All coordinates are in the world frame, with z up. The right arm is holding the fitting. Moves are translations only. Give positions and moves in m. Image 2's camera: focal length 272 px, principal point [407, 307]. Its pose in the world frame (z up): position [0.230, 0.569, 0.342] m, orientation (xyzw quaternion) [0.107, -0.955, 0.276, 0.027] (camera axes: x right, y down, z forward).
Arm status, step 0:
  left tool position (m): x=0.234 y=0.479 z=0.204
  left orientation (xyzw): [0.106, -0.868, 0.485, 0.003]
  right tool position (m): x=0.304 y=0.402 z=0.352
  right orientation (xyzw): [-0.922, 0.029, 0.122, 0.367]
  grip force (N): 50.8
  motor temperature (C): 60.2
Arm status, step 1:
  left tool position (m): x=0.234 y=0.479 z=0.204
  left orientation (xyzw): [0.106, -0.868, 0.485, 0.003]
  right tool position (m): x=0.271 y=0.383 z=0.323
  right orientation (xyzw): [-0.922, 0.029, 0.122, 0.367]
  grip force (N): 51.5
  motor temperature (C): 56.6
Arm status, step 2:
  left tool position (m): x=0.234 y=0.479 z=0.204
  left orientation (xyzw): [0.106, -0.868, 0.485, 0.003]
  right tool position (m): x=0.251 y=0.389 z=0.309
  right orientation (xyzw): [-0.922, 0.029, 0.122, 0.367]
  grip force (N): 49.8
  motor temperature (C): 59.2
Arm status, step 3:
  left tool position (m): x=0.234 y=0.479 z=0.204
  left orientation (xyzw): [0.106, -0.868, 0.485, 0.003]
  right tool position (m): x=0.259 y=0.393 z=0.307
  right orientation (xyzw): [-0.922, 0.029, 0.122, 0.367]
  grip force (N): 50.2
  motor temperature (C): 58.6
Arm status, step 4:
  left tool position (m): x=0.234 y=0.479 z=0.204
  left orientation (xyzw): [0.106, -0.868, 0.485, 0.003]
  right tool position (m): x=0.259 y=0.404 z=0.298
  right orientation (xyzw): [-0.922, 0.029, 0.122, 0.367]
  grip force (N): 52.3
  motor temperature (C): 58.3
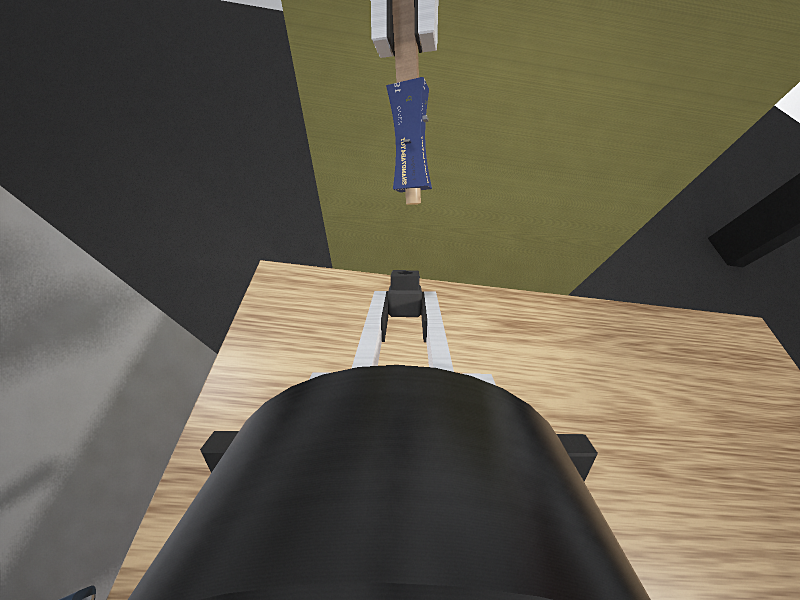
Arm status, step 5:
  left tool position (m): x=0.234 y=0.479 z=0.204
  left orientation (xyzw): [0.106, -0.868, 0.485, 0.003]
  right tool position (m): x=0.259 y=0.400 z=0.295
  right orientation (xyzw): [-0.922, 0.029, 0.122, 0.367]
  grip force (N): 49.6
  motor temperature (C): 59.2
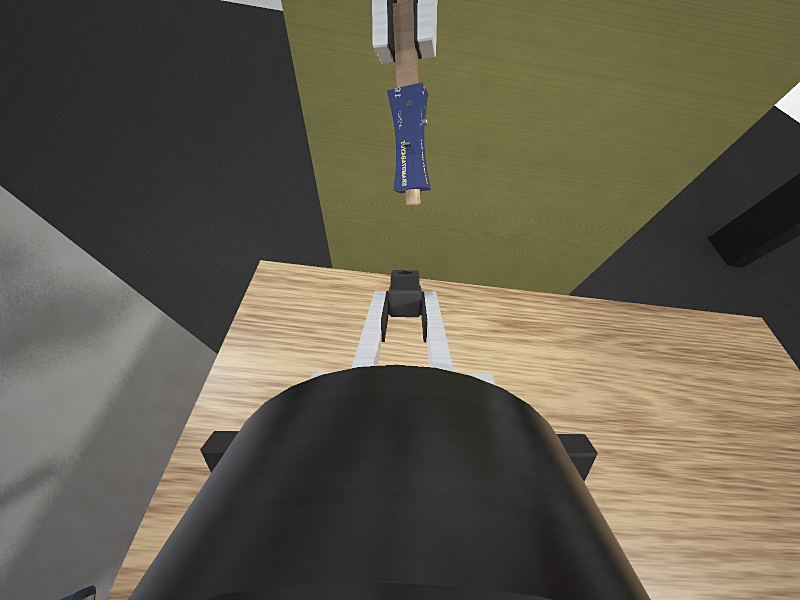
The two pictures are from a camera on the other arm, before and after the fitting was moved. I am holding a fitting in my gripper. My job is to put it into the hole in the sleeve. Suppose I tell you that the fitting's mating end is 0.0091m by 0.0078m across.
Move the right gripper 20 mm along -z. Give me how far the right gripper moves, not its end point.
x=0.000 y=0.000 z=-0.020
